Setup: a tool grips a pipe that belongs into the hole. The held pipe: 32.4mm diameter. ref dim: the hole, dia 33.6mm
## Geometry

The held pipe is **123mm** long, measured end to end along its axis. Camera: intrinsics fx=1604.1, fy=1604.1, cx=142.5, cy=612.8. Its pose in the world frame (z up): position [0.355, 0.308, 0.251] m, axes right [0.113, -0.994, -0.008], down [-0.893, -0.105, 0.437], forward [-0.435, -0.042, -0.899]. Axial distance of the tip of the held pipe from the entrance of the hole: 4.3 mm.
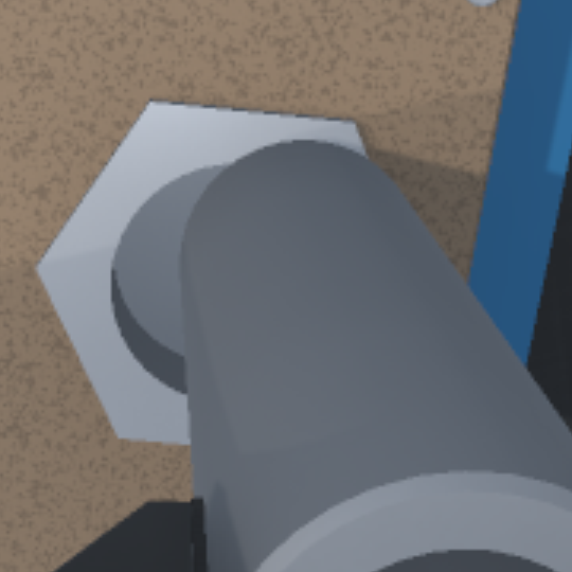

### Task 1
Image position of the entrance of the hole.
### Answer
(231, 287)

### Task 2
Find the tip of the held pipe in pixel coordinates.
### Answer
(299, 263)

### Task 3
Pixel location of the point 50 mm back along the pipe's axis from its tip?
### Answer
(337, 373)

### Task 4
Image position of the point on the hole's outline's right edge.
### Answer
(352, 287)

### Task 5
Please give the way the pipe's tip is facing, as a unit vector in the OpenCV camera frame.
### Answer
[0.01, -0.43, 0.90]

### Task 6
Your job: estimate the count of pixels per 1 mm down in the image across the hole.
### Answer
7.1

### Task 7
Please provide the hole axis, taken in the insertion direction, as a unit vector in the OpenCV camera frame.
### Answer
[0.01, -0.44, 0.90]

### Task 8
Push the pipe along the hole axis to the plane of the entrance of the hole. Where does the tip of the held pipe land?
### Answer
(296, 255)

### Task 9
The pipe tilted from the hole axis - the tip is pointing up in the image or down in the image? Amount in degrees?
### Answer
down, 0.2°

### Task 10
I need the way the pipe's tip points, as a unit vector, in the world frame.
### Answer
[0.00, 0.00, -1.00]

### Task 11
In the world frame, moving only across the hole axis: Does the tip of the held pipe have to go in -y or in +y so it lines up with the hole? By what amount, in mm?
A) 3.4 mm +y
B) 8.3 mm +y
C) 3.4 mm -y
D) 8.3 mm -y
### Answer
B

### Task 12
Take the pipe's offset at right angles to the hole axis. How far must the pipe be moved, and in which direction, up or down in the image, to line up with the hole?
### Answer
4.5 mm down

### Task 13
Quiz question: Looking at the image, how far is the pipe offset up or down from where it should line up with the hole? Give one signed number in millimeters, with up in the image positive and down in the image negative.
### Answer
+4.5 mm

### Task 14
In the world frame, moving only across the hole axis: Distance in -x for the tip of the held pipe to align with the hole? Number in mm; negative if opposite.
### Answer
5.4

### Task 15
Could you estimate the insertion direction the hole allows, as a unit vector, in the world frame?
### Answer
[0.00, 0.00, -1.00]

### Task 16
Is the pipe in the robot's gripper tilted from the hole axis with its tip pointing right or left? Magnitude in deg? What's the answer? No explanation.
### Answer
left, 0.1°
